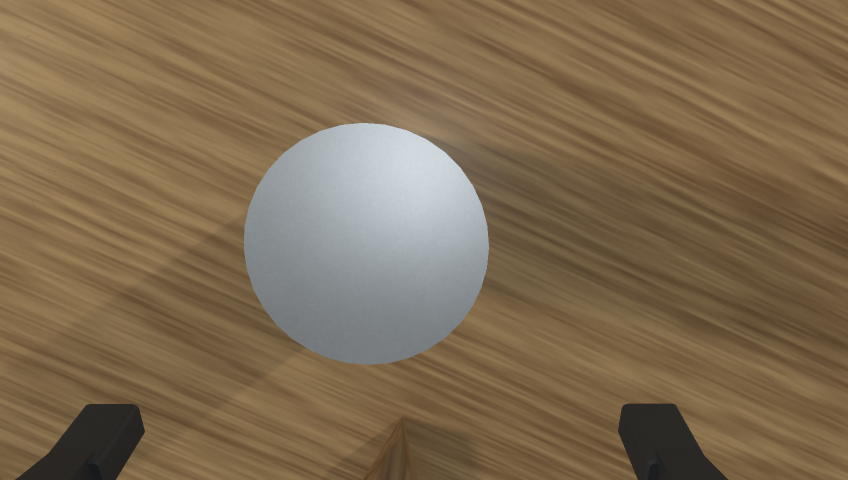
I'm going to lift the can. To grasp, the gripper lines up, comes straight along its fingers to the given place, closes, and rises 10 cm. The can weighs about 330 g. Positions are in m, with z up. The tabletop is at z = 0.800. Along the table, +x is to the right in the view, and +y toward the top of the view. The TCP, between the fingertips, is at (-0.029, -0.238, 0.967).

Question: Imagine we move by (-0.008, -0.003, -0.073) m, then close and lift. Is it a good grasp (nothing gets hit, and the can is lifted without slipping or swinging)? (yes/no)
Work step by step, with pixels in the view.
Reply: Open fingertips: (226, 323) and (523, 322)
Their height above the table: 0.094 m
Way in: clear.
The fingers overlap it by 0.022 m from their tips.
They meet a corner or a slope.
That's too steep for friction to hold.
Answer: no
